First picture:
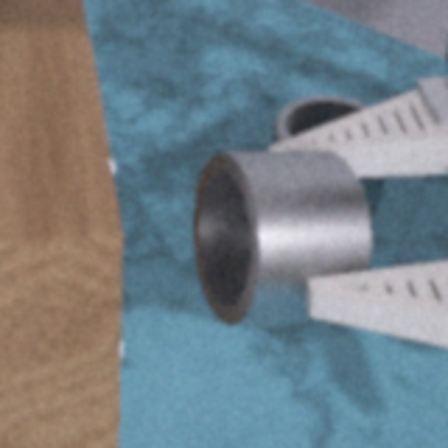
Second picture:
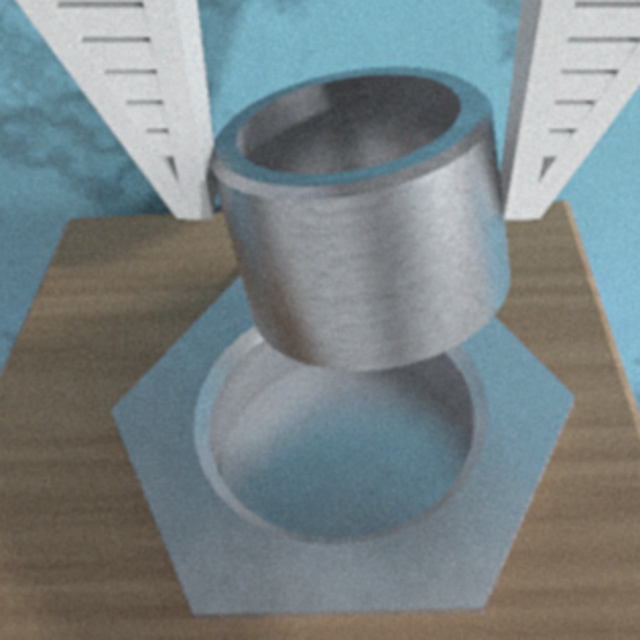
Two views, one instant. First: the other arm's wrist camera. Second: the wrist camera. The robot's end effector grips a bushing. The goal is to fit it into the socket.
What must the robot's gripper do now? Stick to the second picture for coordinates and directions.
Tilt the bushing's tail end 6° right and 9° towards the camera, pivoting on its leading end. Move the bushing 7 mm left. Then guide it straight in.

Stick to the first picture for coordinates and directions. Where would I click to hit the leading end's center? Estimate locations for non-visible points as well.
(223, 238)

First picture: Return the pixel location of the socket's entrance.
(102, 221)

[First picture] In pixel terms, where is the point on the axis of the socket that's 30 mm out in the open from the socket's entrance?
(242, 211)

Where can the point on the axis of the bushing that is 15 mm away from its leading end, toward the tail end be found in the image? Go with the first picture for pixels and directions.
(289, 235)

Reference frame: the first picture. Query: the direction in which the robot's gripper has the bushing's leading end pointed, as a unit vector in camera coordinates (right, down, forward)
[-0.95, 0.03, -0.30]

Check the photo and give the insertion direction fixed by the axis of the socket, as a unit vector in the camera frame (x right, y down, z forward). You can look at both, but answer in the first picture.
[-0.99, 0.07, -0.11]

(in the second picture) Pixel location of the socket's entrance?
(341, 403)

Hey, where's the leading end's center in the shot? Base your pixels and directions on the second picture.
(378, 281)

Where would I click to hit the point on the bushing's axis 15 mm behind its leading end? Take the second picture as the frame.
(361, 187)

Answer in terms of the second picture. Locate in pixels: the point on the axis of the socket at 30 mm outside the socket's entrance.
(328, 259)

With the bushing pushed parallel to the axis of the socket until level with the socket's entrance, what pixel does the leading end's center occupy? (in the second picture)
(383, 396)

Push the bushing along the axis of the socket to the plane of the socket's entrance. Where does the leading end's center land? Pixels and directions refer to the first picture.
(105, 247)
